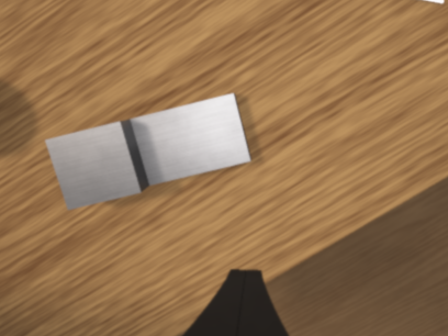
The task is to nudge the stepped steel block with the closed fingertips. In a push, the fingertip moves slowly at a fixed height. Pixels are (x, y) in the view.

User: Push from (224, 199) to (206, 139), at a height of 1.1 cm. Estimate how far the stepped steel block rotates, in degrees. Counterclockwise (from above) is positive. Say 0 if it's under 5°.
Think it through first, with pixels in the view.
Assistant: In the view, it goes mostly up.
The center of mass is at (137, 153).
The push's line passes right of the center of mass.
Pushing up, right of the center of mass, turns it counterclockwise.
Answer: 18
